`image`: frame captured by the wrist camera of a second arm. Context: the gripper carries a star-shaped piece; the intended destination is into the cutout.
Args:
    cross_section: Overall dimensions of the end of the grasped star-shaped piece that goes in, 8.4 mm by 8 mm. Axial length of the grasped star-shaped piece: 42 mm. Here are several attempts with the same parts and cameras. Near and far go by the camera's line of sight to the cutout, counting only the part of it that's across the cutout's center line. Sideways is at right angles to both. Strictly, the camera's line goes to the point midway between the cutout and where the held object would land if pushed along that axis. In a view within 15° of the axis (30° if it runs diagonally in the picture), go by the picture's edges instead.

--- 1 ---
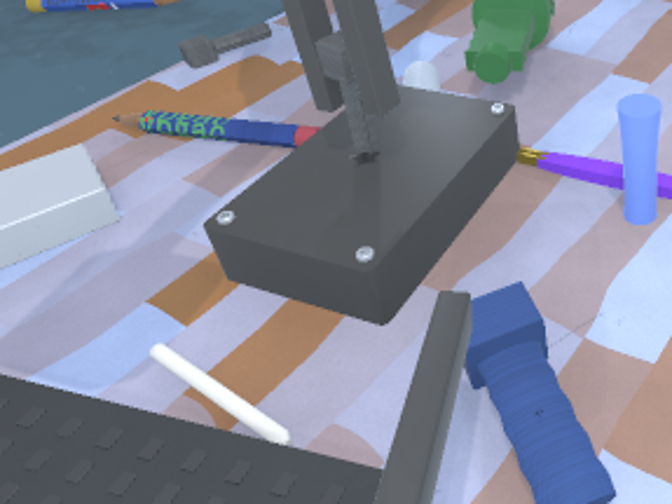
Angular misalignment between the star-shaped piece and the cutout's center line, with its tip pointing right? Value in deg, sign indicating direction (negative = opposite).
-2

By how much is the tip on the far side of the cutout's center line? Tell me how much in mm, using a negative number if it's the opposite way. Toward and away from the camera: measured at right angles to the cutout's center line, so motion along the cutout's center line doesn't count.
1.5

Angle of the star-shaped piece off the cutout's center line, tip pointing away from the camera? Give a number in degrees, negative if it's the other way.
2

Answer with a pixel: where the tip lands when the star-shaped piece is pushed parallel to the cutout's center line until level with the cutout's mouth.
[367, 153]

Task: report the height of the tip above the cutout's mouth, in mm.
2.7 mm

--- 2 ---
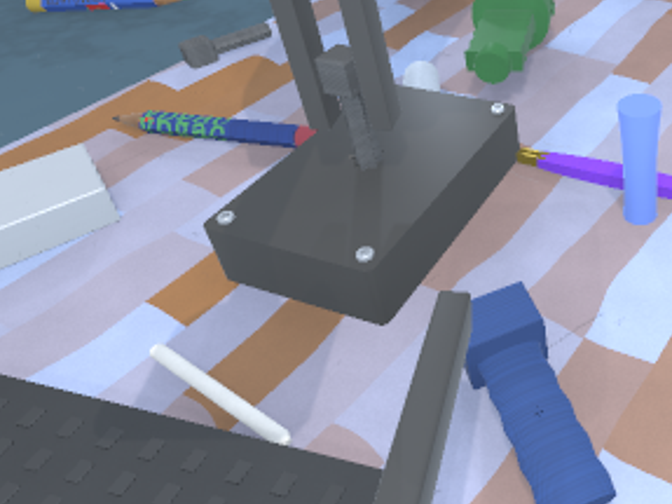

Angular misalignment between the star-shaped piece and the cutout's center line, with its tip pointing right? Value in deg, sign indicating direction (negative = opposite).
0

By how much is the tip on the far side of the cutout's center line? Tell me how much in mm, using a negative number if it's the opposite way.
-4.8

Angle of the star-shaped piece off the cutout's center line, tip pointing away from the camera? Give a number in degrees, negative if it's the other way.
0

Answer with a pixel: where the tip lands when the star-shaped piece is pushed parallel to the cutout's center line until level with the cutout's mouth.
[369, 163]

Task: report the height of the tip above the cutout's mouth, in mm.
0.2 mm

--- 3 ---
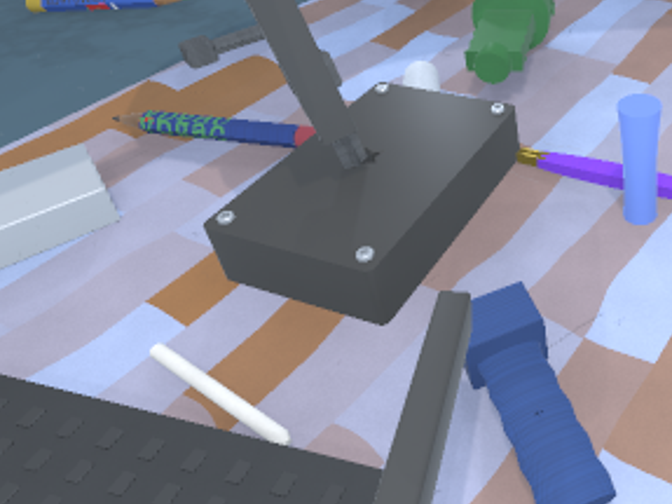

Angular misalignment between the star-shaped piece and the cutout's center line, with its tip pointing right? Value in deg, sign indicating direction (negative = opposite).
9

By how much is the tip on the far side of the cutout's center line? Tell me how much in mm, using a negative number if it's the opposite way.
-2.2

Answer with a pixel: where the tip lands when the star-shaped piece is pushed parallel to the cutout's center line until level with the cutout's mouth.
[355, 163]

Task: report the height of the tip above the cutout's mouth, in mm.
0.7 mm

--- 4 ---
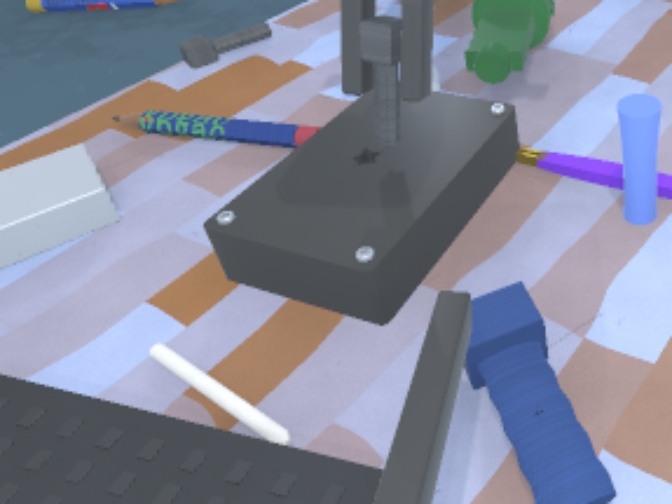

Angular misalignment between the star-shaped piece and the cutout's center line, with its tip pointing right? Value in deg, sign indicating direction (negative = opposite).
-11

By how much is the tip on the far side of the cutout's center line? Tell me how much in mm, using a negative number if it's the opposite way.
-4.2

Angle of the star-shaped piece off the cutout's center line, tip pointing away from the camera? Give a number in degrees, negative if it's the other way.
-8

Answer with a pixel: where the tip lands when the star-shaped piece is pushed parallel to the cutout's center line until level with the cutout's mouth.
[391, 157]

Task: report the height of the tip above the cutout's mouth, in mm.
6.4 mm

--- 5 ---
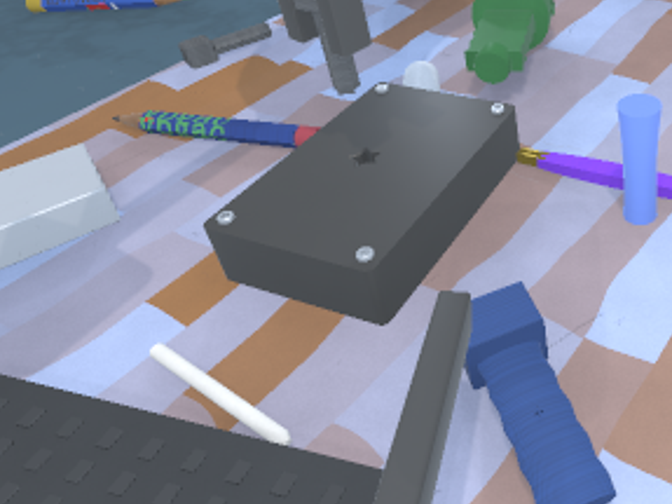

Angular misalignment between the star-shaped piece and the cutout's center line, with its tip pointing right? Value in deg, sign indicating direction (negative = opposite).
0

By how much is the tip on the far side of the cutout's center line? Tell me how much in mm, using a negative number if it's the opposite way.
0.0

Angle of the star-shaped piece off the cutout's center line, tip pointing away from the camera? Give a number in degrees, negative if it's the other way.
0

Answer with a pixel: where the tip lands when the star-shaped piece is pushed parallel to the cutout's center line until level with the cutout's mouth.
[365, 156]

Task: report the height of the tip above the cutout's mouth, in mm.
26.9 mm

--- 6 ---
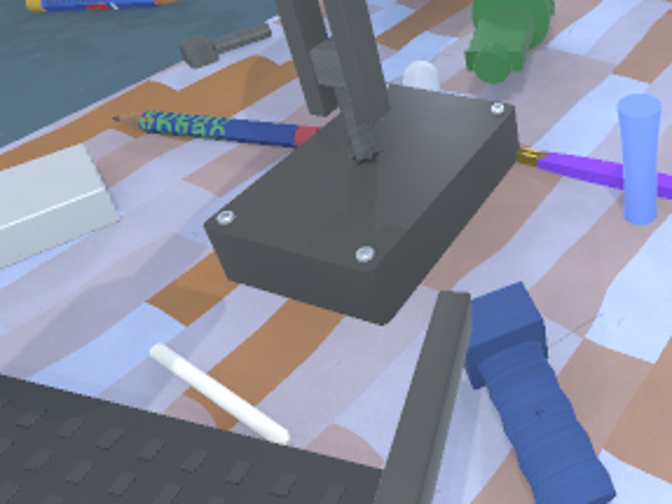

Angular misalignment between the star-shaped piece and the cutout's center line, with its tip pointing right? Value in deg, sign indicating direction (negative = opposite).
0

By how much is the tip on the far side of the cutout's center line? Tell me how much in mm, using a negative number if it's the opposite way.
0.0

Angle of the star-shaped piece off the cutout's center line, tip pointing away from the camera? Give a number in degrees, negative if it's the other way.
0

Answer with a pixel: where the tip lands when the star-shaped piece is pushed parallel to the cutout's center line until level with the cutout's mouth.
[365, 156]

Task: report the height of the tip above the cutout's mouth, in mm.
1.2 mm

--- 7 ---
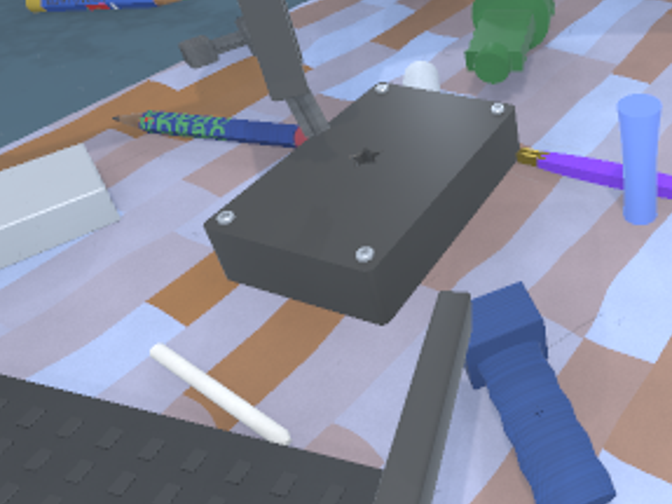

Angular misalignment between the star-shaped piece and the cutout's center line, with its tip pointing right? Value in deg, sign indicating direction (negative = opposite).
11

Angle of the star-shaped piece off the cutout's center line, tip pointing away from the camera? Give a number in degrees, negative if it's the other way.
-18

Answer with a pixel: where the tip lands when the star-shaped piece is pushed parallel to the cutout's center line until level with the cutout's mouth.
[329, 165]

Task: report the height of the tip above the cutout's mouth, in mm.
13.7 mm
